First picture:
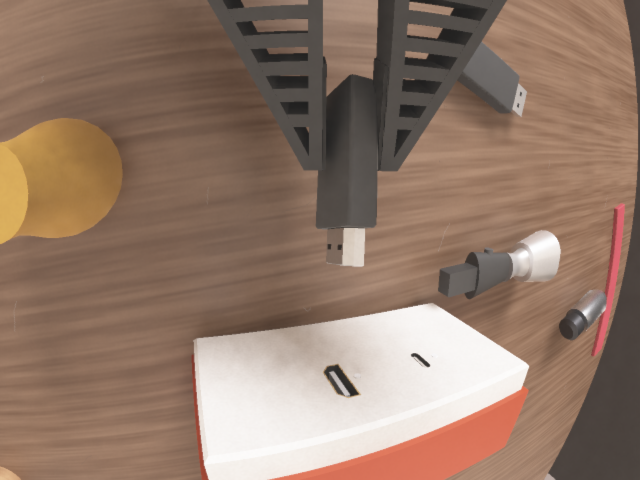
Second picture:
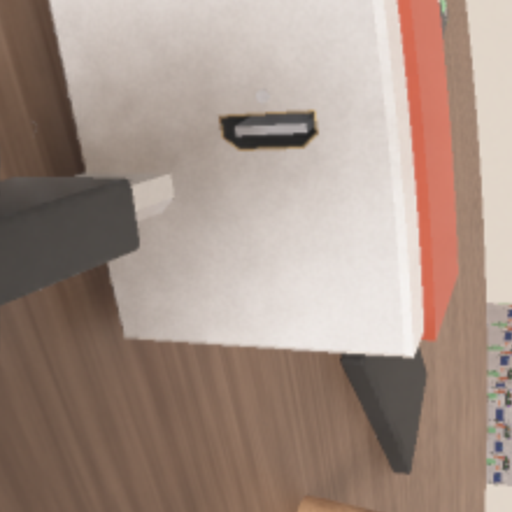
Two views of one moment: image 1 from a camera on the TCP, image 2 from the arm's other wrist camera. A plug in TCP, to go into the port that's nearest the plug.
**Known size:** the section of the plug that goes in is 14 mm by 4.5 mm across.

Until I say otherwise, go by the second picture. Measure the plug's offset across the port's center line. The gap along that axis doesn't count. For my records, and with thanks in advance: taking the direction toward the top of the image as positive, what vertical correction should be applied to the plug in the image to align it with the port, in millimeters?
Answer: -0.6 mm

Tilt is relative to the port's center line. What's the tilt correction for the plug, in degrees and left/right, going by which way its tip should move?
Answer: 15.2° left

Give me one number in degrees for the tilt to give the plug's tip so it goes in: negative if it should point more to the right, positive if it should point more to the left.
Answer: +15.2°

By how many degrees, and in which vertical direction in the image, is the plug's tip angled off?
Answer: 3.9° down

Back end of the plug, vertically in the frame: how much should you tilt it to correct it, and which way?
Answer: 3.9°, down

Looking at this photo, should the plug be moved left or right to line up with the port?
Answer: It should be moved right.

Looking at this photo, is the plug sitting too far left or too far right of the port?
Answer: It's sitting too far left.
